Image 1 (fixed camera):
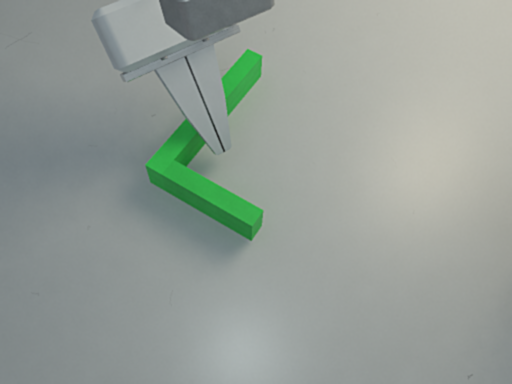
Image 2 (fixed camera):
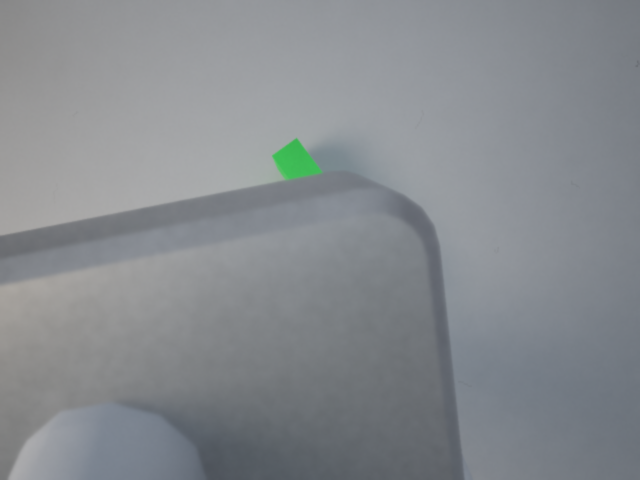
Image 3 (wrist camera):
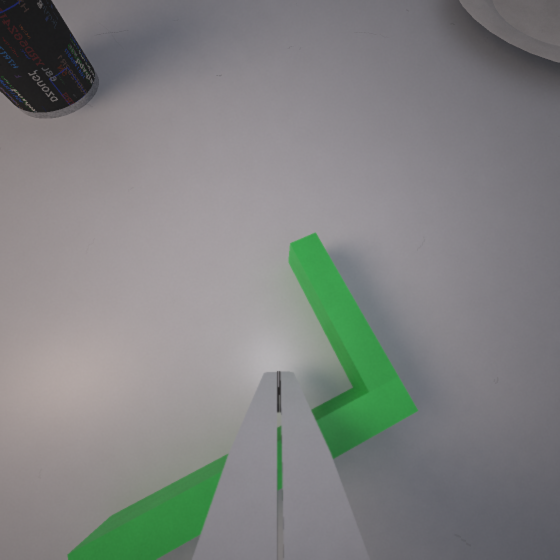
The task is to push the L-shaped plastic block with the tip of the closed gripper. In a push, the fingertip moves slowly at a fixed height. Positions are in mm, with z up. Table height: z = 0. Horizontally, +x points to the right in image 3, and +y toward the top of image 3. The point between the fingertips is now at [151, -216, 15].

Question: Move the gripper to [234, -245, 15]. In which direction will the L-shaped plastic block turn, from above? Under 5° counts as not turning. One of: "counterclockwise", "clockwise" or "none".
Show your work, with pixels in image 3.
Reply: The push goes from [278, 375] to [461, 441].
In image 3, it goes mostly right.
The center of mass is at [288, 403].
The push's line passes above the center of mass.
Pushing right, above the center of mass, turns it clockwise.
Answer: clockwise
